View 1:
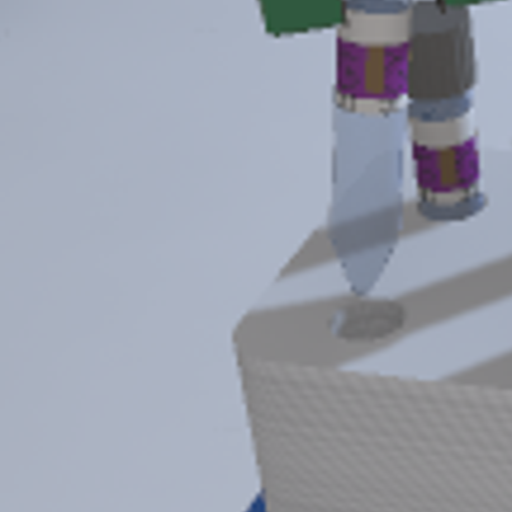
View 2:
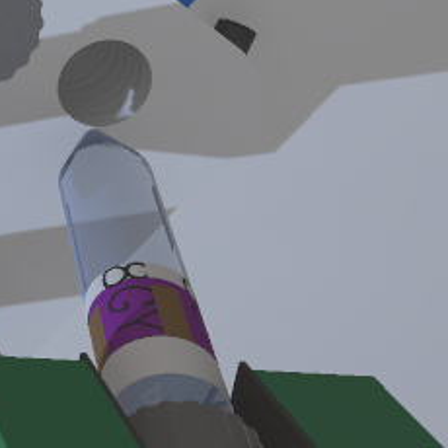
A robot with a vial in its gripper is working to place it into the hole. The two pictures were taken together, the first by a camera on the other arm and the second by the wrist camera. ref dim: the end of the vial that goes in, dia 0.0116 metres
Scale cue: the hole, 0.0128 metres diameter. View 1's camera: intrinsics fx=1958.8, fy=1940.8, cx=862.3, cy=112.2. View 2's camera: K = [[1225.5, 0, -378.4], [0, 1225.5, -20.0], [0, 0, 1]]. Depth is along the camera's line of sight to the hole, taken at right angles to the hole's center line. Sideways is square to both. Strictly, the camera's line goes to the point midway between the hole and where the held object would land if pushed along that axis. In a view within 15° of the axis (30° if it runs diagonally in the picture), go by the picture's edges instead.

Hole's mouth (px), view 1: (368, 319)
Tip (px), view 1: (361, 292)
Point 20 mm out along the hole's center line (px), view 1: (352, 220)
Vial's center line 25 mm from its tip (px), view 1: (368, 158)
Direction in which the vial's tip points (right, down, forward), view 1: [-0.12, 0.95, 0.29]
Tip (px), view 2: (93, 138)
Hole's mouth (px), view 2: (104, 83)
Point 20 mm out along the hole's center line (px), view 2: (167, 148)
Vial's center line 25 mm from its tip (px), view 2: (124, 250)
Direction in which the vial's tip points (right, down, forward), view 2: [0.19, -0.42, 0.89]
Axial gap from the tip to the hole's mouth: 0.5 mm
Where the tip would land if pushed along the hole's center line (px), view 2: (92, 136)
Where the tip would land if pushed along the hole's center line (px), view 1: (361, 295)
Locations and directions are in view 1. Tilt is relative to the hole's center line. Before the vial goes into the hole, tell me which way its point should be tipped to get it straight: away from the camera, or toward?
Away
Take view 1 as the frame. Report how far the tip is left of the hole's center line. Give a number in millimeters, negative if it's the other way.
0.4
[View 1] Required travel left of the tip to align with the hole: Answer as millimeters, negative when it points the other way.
-0.4
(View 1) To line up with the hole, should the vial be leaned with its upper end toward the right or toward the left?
Its upper end should be leaned toward the left.
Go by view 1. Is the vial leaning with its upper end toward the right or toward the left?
Its upper end is leaning toward the right.
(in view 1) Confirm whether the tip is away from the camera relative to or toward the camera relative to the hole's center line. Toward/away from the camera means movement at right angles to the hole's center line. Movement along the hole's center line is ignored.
Away
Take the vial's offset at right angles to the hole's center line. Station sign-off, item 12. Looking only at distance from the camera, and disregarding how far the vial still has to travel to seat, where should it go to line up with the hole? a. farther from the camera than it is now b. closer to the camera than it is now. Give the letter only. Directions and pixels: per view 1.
b
